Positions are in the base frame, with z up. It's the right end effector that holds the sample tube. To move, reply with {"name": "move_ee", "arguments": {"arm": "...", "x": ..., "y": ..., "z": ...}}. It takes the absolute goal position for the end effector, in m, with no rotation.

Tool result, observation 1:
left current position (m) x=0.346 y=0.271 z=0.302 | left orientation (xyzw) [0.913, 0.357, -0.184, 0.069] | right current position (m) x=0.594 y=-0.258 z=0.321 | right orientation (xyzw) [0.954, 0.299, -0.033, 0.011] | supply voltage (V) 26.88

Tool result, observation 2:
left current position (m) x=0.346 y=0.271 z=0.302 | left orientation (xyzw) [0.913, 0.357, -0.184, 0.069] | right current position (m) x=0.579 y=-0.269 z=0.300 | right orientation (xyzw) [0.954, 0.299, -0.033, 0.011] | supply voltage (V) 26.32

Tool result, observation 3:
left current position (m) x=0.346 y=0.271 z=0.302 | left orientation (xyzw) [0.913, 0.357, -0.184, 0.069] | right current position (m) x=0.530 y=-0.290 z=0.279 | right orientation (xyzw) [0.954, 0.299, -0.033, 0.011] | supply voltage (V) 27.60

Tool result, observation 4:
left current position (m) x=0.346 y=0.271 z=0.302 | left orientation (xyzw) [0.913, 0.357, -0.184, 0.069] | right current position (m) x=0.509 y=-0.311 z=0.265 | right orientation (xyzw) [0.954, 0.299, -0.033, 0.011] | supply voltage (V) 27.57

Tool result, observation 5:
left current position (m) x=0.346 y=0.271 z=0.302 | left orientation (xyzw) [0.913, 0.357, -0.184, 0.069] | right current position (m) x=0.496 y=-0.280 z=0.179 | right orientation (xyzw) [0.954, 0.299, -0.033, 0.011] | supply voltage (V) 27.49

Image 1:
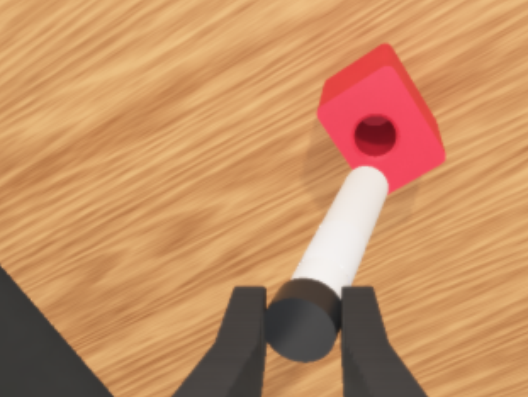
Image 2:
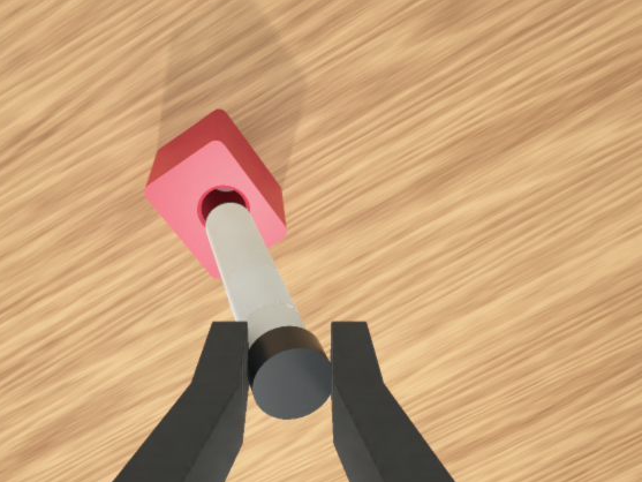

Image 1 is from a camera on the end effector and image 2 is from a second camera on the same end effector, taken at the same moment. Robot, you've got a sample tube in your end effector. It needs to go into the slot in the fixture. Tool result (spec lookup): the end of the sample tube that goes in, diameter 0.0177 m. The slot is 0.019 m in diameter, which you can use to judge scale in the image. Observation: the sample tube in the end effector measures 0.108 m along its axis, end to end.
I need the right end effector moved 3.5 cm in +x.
{"name": "move_ee", "arguments": {"arm": "right", "x": 0.531, "y": -0.280, "z": 0.179}}
